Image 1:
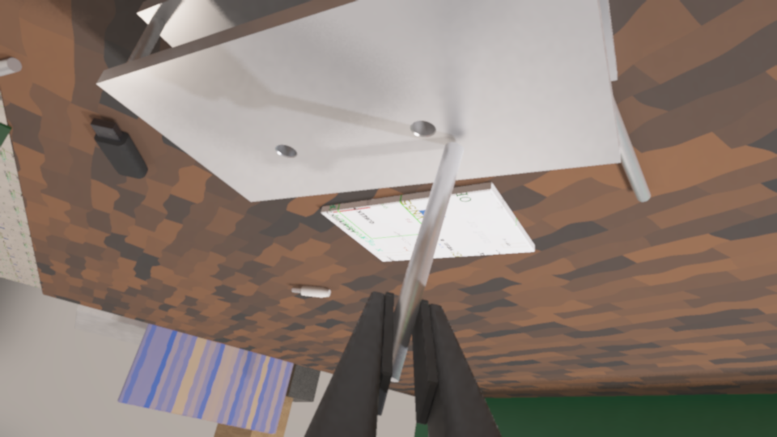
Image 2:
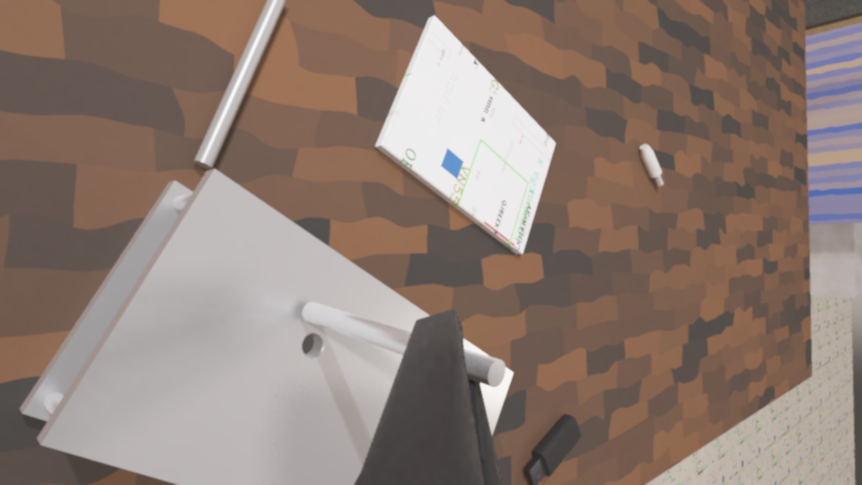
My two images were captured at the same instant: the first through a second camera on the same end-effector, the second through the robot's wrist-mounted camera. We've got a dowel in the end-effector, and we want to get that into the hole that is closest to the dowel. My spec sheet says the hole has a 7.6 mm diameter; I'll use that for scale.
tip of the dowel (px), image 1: [454, 148]
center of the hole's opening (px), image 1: [423, 129]
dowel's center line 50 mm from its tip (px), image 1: [412, 290]
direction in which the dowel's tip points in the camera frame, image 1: [0.29, -0.85, 0.45]
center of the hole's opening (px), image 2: [313, 345]
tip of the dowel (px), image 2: [310, 311]
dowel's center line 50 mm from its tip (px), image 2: [421, 348]
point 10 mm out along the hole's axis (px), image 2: [329, 349]
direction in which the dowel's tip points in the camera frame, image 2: [-0.71, -0.10, 0.70]
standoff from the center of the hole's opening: 2.8 mm
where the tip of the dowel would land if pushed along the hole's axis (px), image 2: [306, 311]
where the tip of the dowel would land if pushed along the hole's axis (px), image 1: [455, 141]
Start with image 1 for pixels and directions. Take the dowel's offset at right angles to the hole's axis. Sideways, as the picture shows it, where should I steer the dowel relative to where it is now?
Further left
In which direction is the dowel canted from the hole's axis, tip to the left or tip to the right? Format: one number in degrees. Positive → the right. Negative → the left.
+7
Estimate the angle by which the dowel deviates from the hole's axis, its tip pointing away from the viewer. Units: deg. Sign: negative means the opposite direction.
+1
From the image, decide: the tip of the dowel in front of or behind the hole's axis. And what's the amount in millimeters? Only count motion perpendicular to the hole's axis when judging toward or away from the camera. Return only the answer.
behind, 3.9 mm
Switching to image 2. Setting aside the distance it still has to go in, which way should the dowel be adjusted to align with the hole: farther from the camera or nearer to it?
Farther
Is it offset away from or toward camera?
Toward
